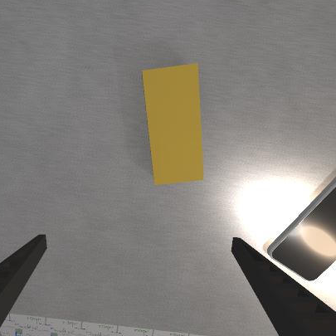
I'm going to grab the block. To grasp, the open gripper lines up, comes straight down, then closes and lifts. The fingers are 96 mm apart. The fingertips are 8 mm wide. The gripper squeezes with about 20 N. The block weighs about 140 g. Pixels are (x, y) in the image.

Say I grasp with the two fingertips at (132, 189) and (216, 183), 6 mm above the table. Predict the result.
The fingers miss it, and close on air.
